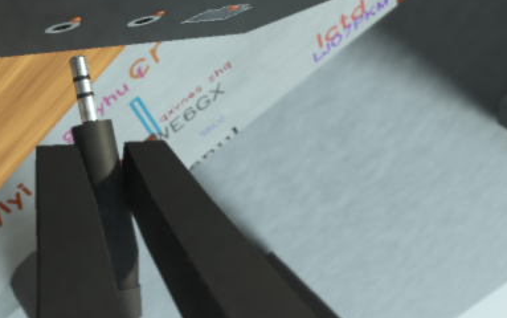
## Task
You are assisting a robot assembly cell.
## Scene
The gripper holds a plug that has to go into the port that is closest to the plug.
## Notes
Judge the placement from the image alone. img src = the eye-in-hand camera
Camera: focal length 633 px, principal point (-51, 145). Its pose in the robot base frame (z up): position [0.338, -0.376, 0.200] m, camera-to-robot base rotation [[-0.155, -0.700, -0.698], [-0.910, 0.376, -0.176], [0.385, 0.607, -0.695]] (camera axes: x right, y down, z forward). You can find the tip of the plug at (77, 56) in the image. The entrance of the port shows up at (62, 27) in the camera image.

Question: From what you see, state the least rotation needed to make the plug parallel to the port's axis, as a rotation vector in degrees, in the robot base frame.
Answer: [0, 0, 0]
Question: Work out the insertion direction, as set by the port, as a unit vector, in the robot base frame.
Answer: [0.66, -0.21, -0.72]
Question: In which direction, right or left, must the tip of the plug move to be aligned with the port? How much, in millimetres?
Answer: Left, 1.7 mm
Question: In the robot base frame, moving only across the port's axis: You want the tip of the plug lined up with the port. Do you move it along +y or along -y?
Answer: +y
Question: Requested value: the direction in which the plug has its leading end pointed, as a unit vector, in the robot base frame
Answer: [0.66, -0.21, -0.72]
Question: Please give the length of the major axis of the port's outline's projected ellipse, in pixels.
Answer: 21 px
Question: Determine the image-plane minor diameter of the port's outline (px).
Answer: 5 px
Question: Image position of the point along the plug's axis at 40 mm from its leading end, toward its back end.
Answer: (117, 251)
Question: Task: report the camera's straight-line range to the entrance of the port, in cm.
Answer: 13.3 cm
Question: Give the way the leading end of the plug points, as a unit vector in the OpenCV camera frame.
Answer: [-0.18, -0.98, 0.08]
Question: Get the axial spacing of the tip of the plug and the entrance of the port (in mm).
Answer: 6.3 mm
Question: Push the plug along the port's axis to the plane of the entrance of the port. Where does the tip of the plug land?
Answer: (70, 27)
